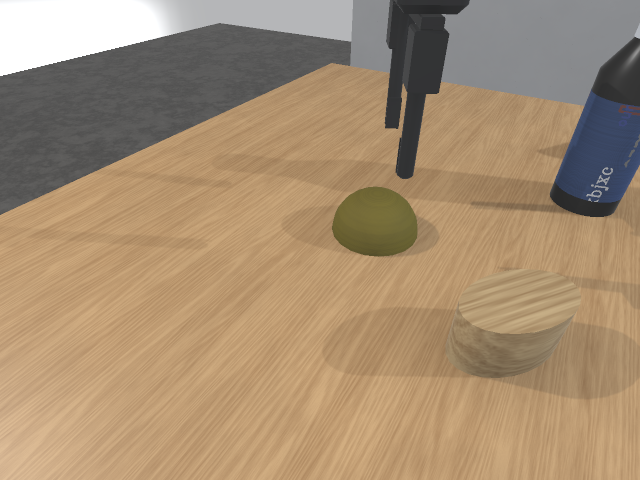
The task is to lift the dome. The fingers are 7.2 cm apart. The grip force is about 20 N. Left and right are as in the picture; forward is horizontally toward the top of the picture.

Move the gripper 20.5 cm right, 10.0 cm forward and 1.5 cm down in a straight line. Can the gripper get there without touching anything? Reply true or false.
false
